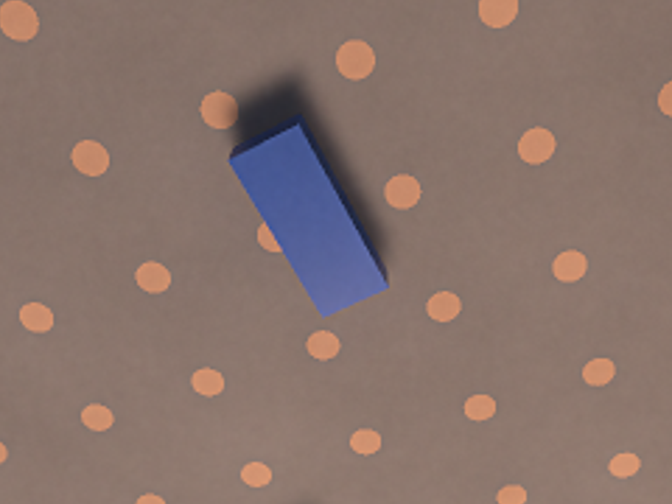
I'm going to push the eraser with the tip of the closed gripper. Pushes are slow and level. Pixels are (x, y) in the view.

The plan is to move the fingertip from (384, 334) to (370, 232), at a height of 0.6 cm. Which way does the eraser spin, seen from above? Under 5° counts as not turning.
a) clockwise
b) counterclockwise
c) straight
b
